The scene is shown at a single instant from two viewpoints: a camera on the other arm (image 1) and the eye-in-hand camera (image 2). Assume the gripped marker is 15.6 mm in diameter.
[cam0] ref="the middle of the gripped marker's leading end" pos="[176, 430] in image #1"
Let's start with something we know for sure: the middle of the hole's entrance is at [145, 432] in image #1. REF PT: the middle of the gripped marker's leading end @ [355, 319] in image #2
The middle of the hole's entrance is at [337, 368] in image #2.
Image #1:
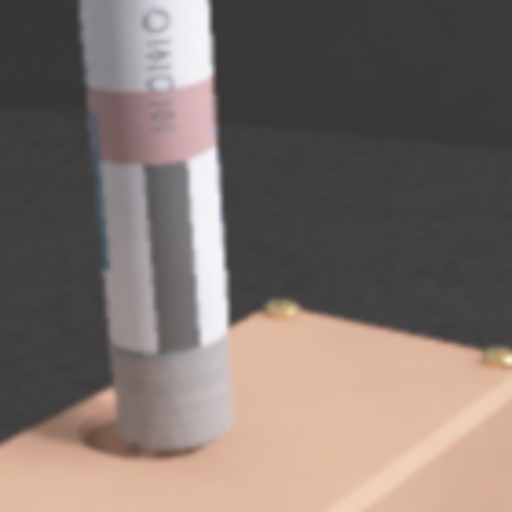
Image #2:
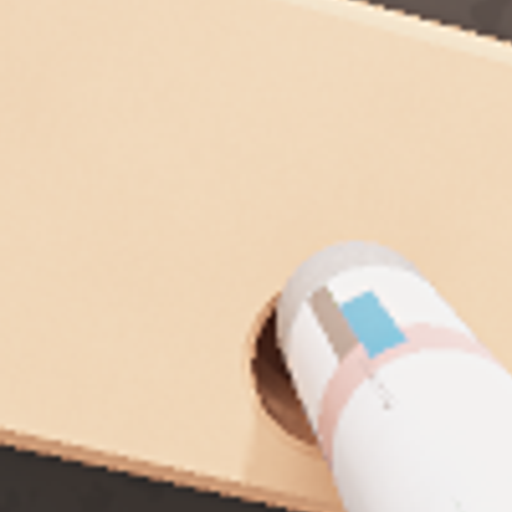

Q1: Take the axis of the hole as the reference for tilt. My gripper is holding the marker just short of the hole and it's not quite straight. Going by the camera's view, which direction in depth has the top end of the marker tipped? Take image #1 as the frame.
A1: Toward the camera

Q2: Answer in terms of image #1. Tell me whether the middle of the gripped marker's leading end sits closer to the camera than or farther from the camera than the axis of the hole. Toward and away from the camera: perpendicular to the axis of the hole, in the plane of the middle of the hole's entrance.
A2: Closer

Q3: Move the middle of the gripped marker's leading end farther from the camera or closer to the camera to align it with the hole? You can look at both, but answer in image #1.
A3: Farther

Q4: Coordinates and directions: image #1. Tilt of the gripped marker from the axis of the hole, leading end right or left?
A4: Right

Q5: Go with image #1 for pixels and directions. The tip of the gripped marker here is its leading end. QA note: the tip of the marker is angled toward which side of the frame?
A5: Right

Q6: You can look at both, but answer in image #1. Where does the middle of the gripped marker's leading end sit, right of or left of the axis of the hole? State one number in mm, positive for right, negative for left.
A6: 4

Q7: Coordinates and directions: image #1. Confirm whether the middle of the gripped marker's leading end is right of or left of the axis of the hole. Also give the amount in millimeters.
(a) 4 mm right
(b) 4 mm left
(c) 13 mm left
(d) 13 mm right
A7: a
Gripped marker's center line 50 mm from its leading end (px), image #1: [148, 65]
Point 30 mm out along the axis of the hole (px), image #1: [148, 220]
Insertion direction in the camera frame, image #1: [-0.04, 0.91, 0.42]
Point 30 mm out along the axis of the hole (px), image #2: [355, 423]
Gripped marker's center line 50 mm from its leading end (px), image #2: [441, 459]
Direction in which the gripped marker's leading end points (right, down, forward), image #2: [-0.20, -0.30, 0.93]
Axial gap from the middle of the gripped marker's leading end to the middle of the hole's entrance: 2 mm
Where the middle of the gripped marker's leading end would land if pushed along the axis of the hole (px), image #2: [354, 317]
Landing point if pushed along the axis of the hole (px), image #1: [175, 442]

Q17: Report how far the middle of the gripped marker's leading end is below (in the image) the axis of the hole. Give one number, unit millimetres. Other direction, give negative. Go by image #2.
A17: -5
